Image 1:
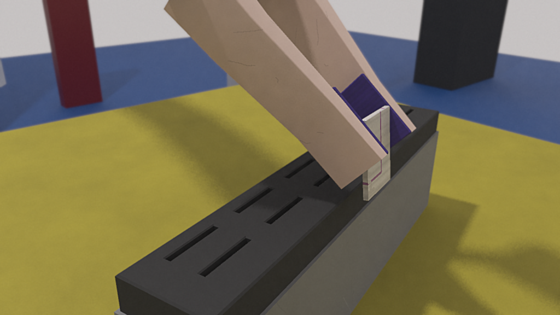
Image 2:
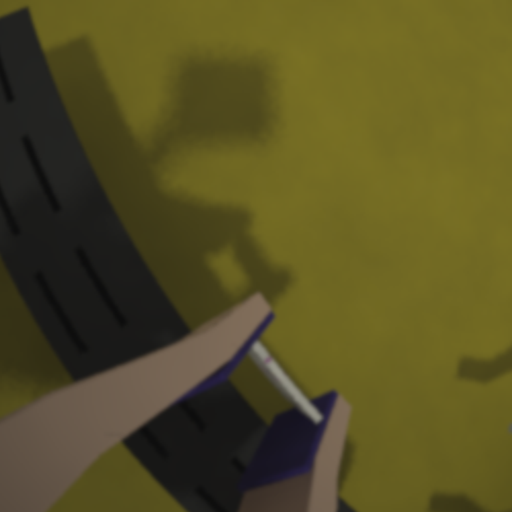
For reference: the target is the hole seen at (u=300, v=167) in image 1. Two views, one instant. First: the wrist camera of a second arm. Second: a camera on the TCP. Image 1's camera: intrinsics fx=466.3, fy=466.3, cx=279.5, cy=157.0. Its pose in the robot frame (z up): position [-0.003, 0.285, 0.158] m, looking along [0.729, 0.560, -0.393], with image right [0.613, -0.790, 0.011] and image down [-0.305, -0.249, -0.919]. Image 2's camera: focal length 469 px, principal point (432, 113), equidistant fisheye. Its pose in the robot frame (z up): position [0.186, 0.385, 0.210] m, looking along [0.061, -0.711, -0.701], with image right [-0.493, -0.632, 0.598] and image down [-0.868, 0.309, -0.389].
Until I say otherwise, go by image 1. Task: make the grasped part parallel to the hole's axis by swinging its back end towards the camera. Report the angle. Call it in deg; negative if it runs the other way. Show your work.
If it were straight, the grasped part would be seen about 64° from end-on
It's seen about 67° from end-on
Its back end leans 67 - 64 = 3° away from the camera, so its leading end points towards the camera
=> 3
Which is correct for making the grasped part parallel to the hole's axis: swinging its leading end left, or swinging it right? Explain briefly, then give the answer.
Leading end at (377, 189)
30 mm back along its center line: (376, 117)
If it were straight, that would be at (384, 119)
The difference has a component of 8.3 px left
At about 2.66 px/mm, that's 8.3 / 2.66 = 3.1 mm
Its back end leans asin(3.1 / 30) = 6° that way, so its leading end points right
=> left
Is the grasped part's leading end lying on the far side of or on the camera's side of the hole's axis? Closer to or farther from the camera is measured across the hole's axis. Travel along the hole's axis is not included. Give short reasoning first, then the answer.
Image 1: leading end at (377, 189), hole at (300, 167)
Image 2: leading end at (262, 365), hole at (139, 425)
Let g be the gap along the axis, d the offset away from image 1's camera, and s the offset to the right in image 1
s ≈ 33.7 mm
In image 1 it looks -7.8 mm out along the axis: 0.91 g + 0.41 d - 0.04 s = -7.8
In image 2 it looks 38.8 mm across the axis (right is positive): -0.8 d + 0.6 s = 38.8
Solving: g = 3.4 mm, d = -23.2 mm
=> camera's side
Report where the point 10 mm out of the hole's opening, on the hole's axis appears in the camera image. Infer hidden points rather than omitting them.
(300, 147)
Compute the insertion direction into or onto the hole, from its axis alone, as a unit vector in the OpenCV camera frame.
[-0.01, 0.92, 0.39]
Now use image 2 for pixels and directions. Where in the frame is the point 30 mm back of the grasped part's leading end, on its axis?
(285, 382)
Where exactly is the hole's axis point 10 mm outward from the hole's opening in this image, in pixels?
(141, 432)
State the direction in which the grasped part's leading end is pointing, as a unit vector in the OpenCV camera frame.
[-0.51, 0.36, 0.78]
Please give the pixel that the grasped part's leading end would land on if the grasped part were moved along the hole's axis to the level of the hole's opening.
(258, 364)
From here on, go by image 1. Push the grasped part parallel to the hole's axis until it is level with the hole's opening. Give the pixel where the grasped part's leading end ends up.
(376, 196)
